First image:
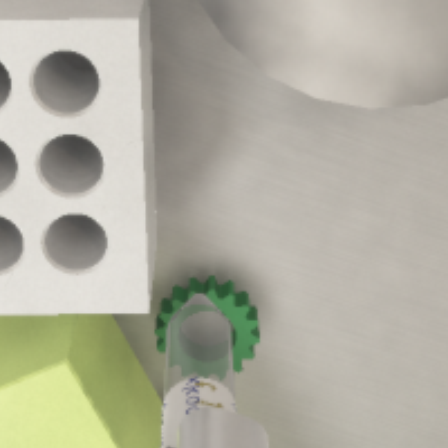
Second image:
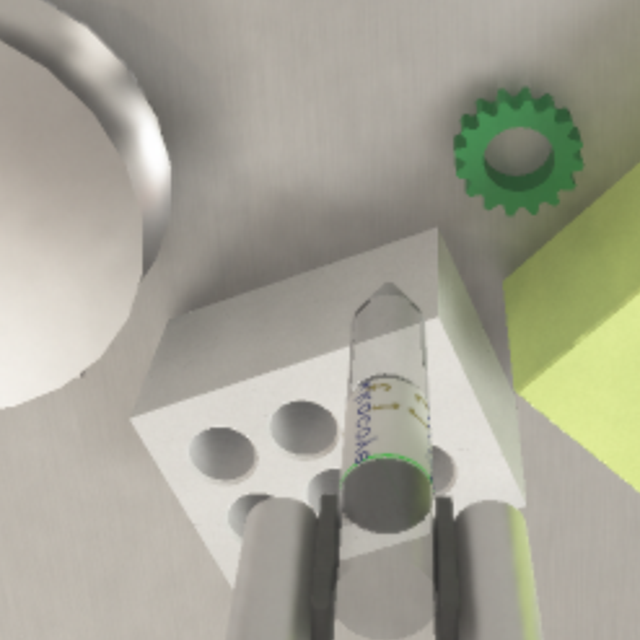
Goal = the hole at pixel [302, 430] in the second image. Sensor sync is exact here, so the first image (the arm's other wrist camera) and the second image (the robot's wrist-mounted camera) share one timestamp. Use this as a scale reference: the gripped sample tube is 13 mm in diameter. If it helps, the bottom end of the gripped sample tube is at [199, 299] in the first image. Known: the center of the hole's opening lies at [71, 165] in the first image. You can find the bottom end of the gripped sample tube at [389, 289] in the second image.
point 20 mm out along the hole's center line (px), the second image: [290, 507]
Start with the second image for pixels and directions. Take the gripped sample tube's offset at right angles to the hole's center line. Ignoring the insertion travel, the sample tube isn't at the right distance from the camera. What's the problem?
It's too close to the camera.
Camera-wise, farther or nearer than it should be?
Nearer
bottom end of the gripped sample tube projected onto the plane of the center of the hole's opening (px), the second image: [389, 279]
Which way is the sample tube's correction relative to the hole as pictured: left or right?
Left
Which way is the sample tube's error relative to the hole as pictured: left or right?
Right
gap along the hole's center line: 3.5 mm
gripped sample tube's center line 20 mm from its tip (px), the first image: [199, 357]
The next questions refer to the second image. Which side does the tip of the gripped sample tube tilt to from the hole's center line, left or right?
left
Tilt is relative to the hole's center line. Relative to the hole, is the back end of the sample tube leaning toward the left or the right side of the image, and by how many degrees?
Toward the right side, 2 degrees
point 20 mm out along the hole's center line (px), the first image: [55, 206]
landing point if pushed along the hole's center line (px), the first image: [199, 291]
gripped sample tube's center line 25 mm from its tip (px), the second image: [388, 374]
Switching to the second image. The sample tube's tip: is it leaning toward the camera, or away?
away
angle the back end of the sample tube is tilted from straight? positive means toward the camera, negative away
+2°
